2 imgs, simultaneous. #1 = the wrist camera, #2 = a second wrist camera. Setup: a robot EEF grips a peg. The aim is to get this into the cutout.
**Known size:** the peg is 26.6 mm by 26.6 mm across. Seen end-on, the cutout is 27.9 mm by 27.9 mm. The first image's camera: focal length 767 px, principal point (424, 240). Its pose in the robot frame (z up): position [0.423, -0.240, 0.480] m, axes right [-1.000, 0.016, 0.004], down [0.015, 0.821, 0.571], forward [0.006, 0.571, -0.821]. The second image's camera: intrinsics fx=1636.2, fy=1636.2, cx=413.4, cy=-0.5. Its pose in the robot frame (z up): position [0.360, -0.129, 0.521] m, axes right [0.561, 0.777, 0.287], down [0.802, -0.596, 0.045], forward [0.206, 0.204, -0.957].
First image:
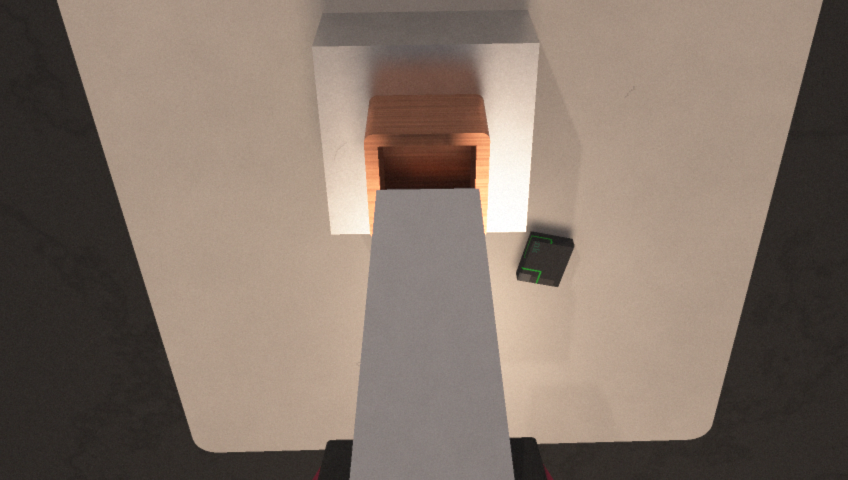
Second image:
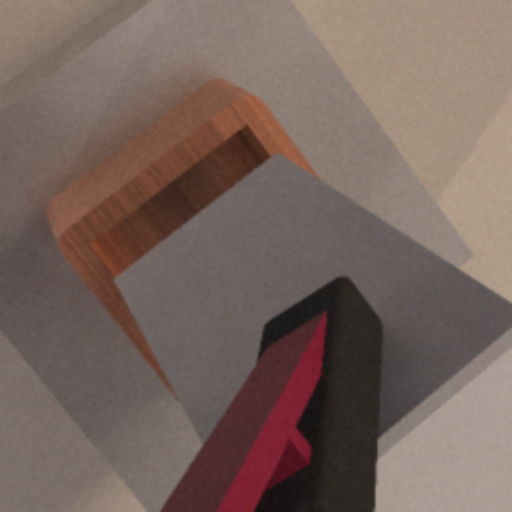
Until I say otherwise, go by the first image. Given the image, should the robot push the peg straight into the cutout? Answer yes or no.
Yes. It's lined up and straight, so guide it straight in.
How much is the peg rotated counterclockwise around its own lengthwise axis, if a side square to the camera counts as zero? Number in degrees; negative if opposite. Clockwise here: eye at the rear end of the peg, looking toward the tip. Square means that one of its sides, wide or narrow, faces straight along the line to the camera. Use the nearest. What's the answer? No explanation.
0
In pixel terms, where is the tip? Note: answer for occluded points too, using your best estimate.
(428, 229)
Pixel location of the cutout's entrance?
(427, 188)
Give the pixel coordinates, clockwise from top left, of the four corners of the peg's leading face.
(380, 191), (475, 189), (473, 266), (384, 267)
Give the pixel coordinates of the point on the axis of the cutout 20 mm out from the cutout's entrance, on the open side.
(428, 226)
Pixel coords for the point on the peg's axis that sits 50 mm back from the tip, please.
(430, 360)
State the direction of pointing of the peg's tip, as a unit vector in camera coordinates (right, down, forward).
[0.00, -0.57, 0.82]
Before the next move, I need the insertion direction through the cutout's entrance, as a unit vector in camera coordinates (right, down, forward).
[0.00, -0.57, 0.82]
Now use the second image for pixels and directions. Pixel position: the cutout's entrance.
(226, 258)
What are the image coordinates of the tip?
(254, 291)
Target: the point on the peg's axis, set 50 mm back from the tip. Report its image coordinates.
(348, 395)
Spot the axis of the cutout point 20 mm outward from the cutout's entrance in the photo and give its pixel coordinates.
(252, 287)
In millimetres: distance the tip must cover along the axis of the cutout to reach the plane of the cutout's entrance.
21.8 mm
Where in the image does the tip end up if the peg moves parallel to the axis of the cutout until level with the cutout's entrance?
(225, 258)
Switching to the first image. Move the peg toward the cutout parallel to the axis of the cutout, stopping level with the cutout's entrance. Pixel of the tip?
(427, 187)
